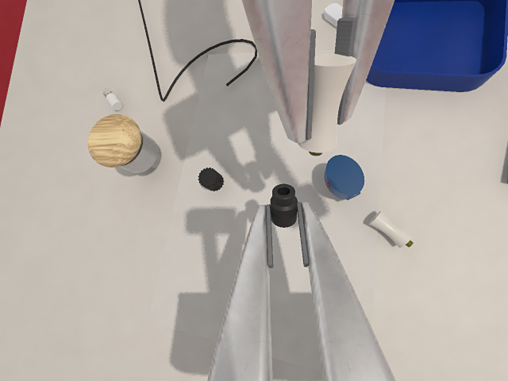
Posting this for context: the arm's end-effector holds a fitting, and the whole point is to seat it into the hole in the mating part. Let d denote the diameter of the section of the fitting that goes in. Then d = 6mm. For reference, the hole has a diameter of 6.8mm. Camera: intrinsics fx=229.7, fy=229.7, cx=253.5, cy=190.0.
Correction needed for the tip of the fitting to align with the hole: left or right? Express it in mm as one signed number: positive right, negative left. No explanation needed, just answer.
-14.6

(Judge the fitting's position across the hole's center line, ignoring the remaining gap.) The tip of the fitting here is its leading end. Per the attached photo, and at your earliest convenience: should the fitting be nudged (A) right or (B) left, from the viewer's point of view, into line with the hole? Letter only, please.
B

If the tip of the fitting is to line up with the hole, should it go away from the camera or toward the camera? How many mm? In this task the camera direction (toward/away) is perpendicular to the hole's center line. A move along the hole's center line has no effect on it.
away, 4.4 mm

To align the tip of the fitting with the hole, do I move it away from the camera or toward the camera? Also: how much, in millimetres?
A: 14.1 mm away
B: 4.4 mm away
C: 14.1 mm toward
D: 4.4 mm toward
B

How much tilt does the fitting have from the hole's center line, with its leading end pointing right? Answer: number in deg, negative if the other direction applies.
-3

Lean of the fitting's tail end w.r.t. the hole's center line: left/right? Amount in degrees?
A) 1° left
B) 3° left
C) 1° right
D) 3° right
D

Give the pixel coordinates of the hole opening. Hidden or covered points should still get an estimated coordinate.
[283, 190]

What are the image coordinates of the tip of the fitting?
[315, 152]

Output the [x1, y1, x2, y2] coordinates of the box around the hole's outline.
[277, 186, 289, 195]

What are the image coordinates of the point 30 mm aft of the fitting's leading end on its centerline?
[326, 80]

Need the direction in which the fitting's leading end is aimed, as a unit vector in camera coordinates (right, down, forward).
[0.05, 0.74, 0.67]

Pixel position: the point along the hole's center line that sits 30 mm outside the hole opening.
[283, 142]

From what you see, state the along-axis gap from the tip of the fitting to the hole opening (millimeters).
27.9 mm

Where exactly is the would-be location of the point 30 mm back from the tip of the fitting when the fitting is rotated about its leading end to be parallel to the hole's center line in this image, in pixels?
[322, 80]

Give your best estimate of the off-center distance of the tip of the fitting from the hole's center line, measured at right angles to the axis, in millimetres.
15.2 mm
